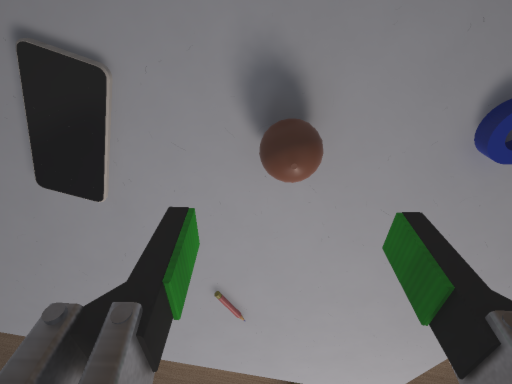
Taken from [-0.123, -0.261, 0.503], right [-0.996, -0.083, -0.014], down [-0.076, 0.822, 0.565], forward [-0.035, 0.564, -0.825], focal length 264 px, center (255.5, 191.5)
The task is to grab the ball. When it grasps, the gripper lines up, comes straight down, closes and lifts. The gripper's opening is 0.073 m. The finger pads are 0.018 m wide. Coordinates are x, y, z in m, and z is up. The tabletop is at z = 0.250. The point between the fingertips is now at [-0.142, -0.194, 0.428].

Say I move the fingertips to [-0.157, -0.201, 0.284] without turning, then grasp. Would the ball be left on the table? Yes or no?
Yes

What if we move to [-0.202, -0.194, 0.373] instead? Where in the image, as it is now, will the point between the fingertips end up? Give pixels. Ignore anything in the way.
[388, 169]

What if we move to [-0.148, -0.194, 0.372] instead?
[293, 161]

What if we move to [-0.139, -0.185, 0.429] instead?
[281, 246]

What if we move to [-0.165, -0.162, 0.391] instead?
[317, 230]
